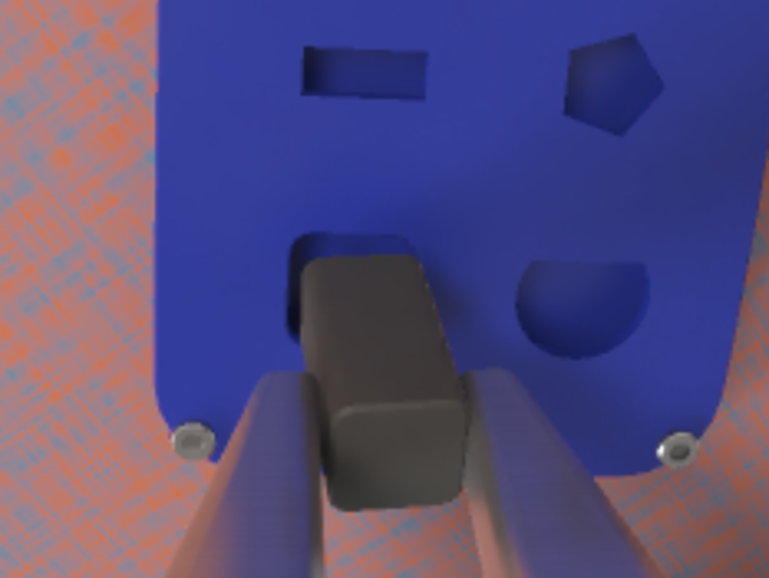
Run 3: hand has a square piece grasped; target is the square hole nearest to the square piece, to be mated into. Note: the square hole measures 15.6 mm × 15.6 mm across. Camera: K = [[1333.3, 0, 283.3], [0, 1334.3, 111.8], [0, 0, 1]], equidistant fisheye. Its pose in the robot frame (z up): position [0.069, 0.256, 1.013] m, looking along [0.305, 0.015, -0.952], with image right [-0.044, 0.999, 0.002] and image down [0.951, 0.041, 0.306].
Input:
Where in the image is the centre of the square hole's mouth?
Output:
(350, 291)
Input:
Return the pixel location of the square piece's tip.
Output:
(360, 304)
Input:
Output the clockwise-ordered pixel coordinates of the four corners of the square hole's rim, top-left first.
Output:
(291, 233), (416, 237), (406, 348), (286, 344)
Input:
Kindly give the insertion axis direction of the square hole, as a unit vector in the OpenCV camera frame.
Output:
[0.00, -0.31, 0.95]
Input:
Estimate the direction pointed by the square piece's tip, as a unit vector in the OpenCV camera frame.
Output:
[-0.09, -0.43, 0.90]
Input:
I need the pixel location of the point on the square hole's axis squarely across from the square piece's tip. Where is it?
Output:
(351, 301)
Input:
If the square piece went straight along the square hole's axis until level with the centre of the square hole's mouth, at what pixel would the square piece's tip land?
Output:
(359, 294)
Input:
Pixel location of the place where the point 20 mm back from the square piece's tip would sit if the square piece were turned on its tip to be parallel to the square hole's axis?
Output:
(370, 382)
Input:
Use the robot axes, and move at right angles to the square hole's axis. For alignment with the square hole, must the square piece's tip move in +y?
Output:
No
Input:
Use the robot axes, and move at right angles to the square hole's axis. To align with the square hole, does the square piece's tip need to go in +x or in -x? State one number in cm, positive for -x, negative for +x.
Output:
0.03
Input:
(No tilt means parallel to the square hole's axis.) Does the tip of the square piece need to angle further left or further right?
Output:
Further right
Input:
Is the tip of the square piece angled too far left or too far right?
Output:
Too far left
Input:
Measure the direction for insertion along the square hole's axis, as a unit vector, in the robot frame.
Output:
[0.00, 0.00, -1.00]
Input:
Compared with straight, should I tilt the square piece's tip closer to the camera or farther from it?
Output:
Farther from the camera.
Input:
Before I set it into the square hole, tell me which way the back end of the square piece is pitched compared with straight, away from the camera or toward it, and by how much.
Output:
Away from the camera by 8°
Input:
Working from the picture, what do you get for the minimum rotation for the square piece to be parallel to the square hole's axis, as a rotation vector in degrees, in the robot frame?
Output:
[5, -7, 0]
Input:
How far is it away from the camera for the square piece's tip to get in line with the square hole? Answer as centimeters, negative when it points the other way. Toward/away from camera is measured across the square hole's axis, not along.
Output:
-0.04
